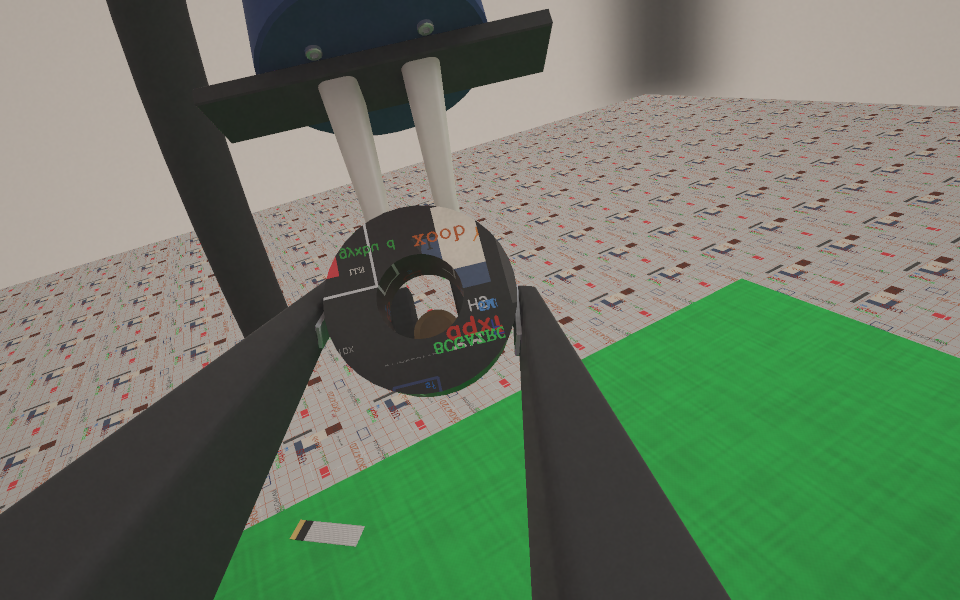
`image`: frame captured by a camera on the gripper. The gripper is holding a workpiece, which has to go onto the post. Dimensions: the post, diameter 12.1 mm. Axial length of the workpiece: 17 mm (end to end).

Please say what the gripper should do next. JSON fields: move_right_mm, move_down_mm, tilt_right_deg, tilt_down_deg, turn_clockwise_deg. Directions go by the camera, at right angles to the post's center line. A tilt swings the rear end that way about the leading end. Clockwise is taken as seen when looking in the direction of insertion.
{"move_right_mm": 2.2, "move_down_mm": 4.9, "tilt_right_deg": 0, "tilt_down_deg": 0, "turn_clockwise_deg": 0}
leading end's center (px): (428, 311)
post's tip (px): (437, 331)
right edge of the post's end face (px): (454, 331)
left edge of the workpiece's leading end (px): (344, 311)
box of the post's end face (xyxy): [420, 314, 453, 348]
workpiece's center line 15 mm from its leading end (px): (420, 297)
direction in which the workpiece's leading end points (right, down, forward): [0.02, 0.22, 0.98]
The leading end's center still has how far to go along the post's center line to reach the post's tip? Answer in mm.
Can't tell exactly when looking along the axis: about 0 to 5 mm. A look from the side would settle it.
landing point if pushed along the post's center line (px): (428, 312)
